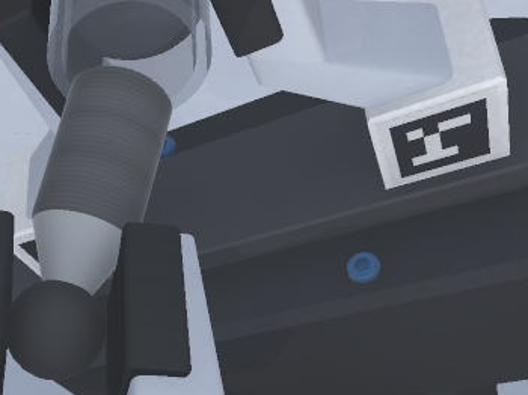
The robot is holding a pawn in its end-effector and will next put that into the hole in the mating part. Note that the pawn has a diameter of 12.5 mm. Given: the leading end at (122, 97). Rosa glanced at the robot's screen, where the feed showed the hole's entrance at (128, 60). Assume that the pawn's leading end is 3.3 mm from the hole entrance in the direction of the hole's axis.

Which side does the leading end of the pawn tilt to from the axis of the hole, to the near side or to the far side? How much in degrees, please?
near side, 12.7°
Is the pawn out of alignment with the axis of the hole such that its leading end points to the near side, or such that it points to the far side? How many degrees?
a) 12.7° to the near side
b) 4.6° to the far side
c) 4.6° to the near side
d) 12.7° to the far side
a
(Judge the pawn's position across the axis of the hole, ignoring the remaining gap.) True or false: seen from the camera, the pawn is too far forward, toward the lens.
False
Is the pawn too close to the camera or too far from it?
Too far
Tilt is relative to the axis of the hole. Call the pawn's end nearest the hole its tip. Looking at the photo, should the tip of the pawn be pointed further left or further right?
It should be pointed further left.
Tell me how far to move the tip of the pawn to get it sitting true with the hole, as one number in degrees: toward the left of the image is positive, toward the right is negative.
13.6°
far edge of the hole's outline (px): (127, 110)
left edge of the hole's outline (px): (61, 61)
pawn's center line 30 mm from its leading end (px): (55, 329)
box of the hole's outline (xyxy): [62, 1, 196, 110]
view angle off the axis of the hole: 41.4°
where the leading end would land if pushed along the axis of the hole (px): (122, 76)
